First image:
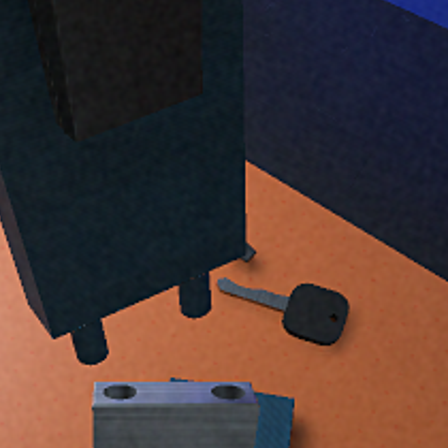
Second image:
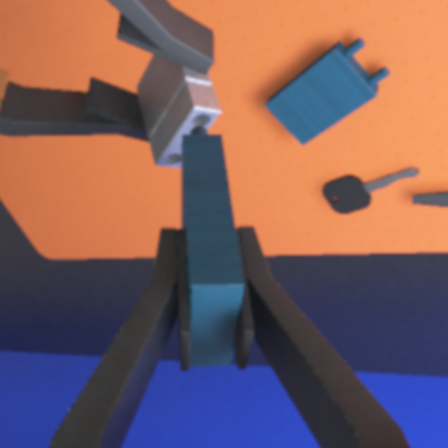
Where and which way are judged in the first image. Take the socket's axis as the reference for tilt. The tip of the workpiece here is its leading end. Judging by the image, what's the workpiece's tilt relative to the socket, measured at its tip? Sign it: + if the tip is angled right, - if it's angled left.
8°
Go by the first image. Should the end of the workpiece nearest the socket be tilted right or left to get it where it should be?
left
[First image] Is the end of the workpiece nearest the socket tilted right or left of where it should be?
right
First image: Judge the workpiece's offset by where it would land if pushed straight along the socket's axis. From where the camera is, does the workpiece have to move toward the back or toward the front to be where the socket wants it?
back
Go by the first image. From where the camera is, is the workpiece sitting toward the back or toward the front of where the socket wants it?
front
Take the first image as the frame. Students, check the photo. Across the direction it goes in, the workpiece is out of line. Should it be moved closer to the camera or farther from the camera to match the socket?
Farther
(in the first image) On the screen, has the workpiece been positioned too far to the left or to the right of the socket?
It has been positioned too far to the left.
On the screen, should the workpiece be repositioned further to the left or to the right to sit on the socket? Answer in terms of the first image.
It should be repositioned further to the right.
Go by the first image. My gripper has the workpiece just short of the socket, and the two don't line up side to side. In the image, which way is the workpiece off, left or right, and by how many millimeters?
Left, 5.6 mm
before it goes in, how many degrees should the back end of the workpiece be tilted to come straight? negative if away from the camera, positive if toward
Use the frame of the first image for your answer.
-17°
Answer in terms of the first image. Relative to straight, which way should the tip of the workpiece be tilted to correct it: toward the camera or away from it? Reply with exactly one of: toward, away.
toward
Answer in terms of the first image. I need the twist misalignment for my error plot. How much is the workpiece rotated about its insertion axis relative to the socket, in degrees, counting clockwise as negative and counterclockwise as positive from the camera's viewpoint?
24°
